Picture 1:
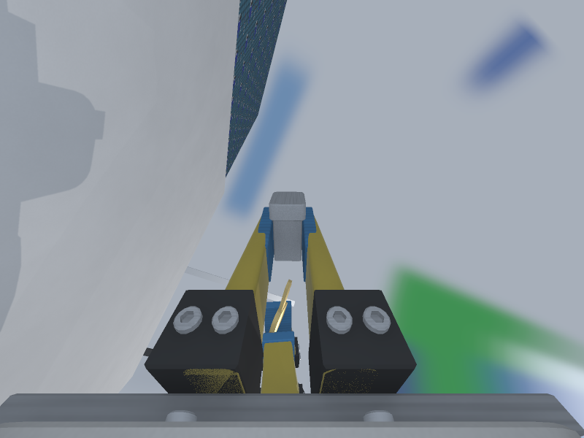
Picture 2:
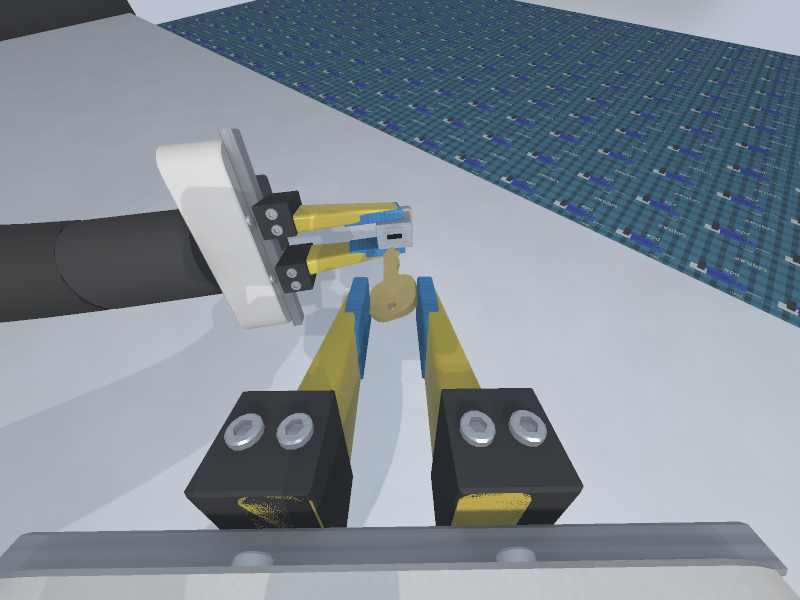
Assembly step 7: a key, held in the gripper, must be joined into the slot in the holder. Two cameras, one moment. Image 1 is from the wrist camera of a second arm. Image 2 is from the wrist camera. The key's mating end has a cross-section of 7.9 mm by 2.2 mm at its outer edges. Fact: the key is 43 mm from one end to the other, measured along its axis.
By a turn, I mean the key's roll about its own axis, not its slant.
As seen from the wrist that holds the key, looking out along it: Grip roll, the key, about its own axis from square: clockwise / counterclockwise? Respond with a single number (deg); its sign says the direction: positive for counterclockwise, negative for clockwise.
24
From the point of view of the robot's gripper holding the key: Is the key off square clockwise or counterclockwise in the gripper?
Counterclockwise
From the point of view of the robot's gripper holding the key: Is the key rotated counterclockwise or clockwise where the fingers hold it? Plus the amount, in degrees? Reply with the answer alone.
Counterclockwise, 24°
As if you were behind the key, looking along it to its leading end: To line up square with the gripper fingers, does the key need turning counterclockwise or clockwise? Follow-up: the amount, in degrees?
Clockwise, 24°
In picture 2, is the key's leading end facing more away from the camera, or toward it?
Away
